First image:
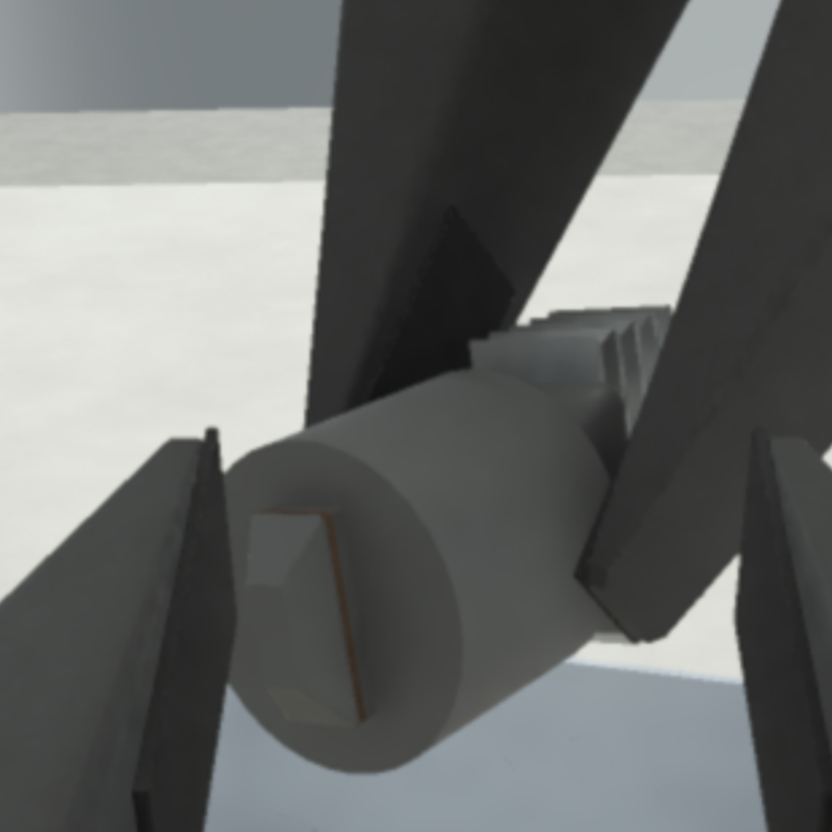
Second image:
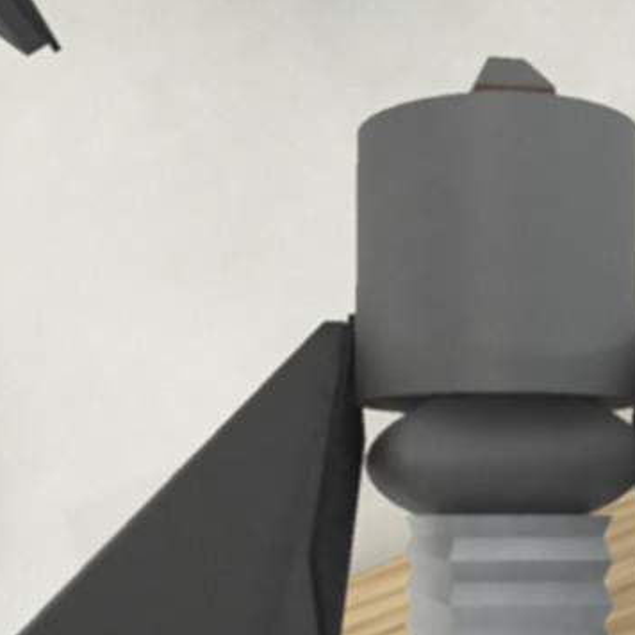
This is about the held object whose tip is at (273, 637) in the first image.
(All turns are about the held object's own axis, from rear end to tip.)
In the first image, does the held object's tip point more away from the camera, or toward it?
Toward

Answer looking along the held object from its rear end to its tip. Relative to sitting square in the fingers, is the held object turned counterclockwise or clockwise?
Clockwise
